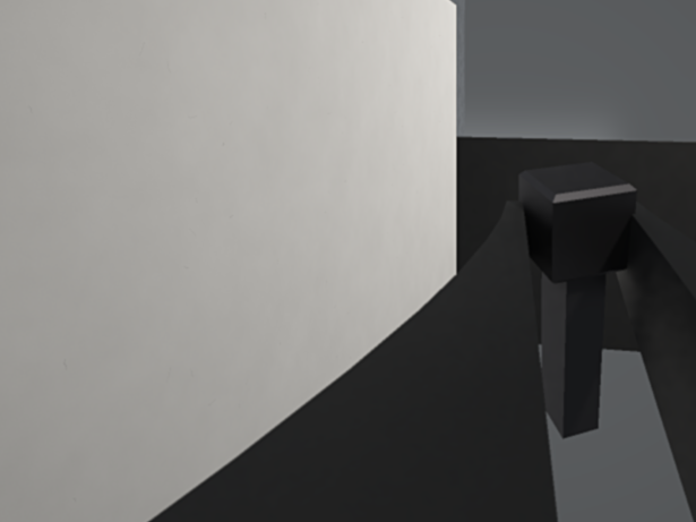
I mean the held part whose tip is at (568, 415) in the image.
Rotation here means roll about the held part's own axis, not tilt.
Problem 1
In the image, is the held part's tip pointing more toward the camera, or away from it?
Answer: Away
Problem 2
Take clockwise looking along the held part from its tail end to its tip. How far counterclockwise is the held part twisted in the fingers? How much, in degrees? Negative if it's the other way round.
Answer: 19
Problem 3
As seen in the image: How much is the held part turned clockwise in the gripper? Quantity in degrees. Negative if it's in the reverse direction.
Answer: -19
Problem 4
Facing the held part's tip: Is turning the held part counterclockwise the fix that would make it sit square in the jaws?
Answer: Yes
